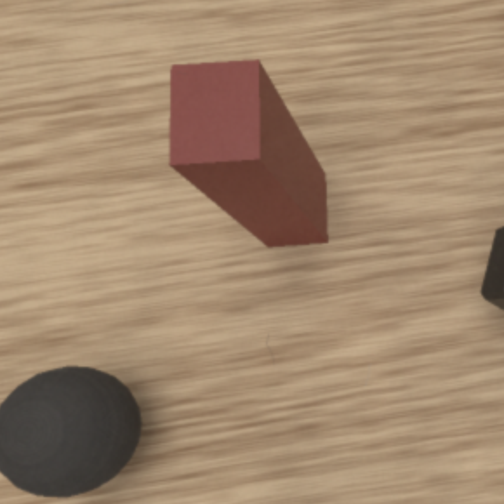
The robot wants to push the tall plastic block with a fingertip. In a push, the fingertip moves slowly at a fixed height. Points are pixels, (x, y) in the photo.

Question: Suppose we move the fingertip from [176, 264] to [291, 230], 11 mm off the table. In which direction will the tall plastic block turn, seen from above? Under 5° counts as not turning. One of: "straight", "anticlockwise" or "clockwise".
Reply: anticlockwise
